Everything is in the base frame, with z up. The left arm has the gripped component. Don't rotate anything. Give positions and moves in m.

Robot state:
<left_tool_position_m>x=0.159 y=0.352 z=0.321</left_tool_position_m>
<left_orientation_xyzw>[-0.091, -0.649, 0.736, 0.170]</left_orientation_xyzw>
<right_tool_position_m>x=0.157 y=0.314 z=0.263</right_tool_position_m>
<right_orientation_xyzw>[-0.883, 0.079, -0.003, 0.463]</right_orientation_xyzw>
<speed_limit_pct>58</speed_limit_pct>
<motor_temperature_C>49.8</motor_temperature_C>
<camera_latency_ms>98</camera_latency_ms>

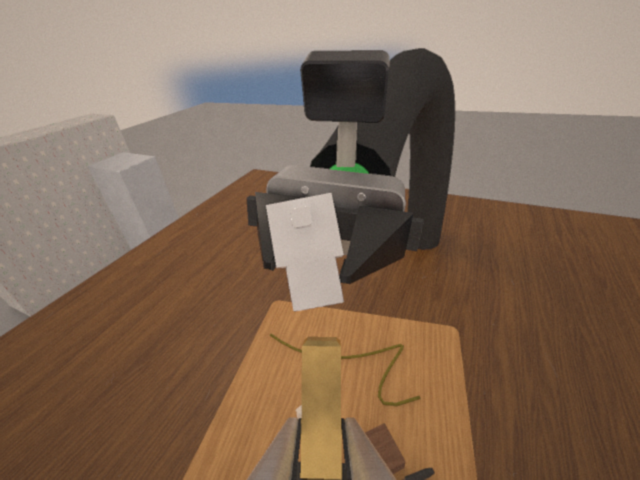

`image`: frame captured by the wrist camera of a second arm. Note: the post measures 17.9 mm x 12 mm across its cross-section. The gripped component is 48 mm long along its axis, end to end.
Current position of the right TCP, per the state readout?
x=0.157 y=0.314 z=0.263
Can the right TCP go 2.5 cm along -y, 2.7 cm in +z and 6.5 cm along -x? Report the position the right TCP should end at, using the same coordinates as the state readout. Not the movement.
x=0.092 y=0.289 z=0.290
